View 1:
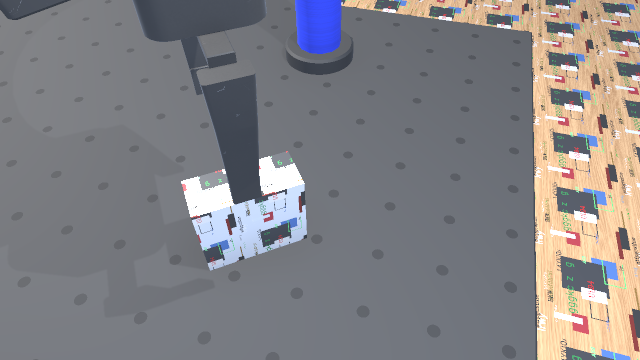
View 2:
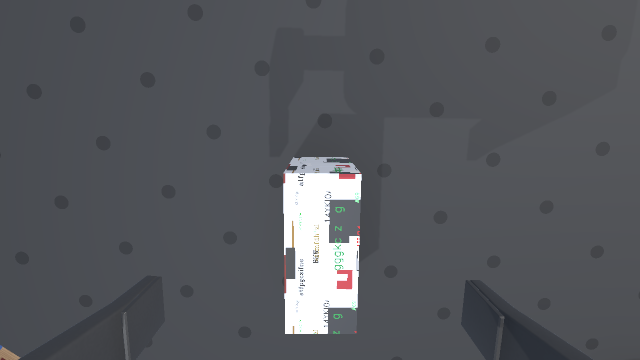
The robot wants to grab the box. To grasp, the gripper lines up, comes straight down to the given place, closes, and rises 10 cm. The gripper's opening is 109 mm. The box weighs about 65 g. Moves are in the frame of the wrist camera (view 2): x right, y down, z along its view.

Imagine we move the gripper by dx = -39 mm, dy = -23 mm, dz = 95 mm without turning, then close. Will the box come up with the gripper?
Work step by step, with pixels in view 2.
Open fingertips: [172, 211] and [340, 213]
Their height above the table: 30 mm
Way in: a finger hits the box at [349, 222].
Answer: No.

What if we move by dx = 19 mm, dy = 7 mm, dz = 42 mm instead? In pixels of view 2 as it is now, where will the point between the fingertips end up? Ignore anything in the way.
[353, 283]

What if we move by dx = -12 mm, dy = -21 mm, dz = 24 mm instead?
[287, 232]
